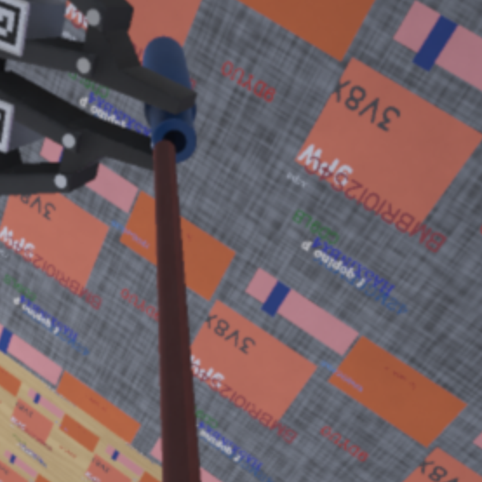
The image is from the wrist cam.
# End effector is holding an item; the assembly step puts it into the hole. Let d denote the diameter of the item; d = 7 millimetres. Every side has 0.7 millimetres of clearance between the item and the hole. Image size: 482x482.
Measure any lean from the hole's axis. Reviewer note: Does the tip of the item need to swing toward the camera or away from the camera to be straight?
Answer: The tip needs to swing 7° away from the camera.

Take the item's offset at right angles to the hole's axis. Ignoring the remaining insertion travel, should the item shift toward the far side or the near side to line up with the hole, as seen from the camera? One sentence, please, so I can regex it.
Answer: It should shift toward the far side.

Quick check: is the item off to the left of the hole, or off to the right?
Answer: It's off to the left.
